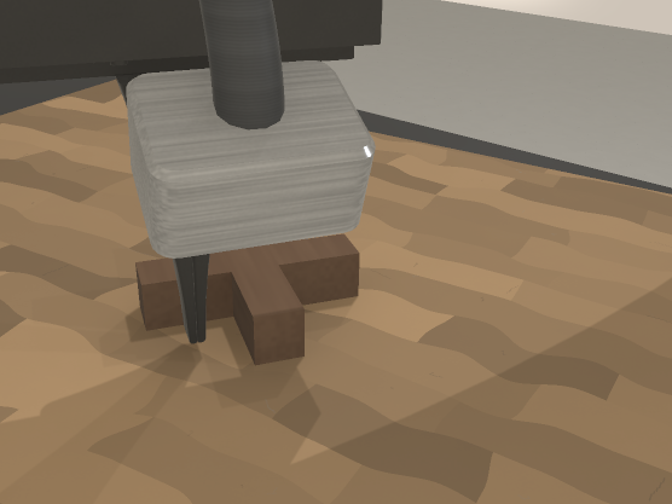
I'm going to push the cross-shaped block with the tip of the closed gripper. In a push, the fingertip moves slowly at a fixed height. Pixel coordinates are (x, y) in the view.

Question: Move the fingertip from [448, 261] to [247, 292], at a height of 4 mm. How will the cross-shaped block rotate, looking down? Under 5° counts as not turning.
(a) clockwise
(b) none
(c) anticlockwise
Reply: b
